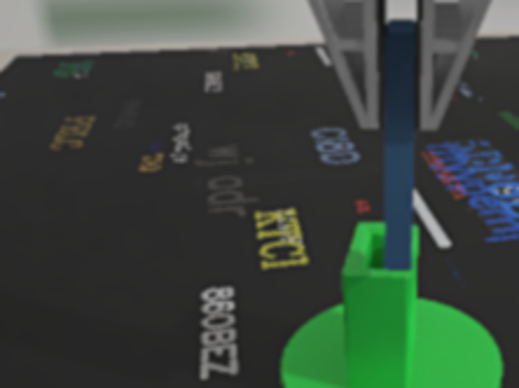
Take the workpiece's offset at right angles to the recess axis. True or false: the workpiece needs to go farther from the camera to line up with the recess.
True
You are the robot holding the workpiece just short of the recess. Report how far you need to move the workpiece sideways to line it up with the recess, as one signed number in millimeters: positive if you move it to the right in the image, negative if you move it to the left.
-4.0 mm
